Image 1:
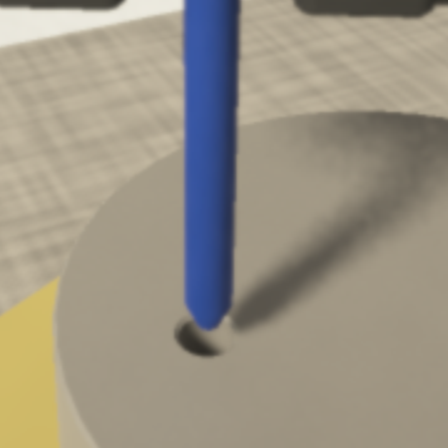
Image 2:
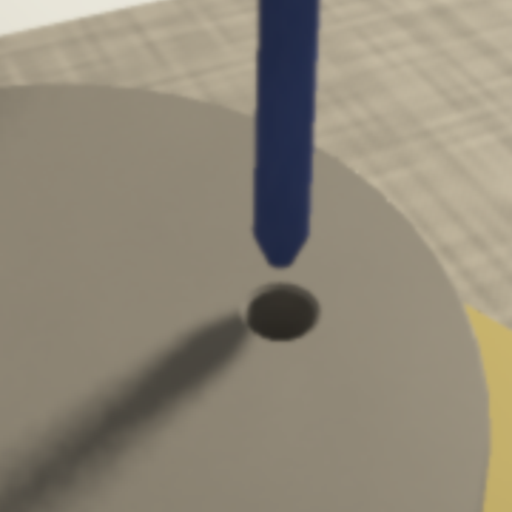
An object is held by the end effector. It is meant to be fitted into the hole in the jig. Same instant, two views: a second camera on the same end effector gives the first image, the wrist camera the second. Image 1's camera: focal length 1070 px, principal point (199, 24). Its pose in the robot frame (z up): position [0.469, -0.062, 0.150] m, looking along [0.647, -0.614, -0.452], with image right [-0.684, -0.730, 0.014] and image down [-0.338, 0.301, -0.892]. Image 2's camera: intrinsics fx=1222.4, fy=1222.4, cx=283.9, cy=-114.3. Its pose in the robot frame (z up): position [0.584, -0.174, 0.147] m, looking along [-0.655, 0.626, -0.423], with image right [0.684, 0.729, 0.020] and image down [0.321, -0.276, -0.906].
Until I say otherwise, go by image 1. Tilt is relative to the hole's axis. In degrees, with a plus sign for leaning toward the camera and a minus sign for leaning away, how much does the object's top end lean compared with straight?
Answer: +3°

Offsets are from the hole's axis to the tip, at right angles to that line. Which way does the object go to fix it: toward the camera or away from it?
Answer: Away from the camera, 2.2 mm.

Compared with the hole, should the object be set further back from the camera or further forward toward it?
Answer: Further back
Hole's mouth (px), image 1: (206, 333)
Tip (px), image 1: (208, 321)
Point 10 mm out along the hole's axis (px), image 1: (208, 255)
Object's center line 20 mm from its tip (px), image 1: (210, 158)
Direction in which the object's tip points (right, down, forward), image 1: [0.00, 0.87, 0.49]
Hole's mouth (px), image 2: (280, 311)
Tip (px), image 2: (280, 259)
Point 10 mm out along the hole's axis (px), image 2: (282, 215)
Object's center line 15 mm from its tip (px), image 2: (285, 105)
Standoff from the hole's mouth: 3.5 mm
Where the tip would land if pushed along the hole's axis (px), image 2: (279, 291)
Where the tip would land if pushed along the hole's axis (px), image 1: (207, 348)
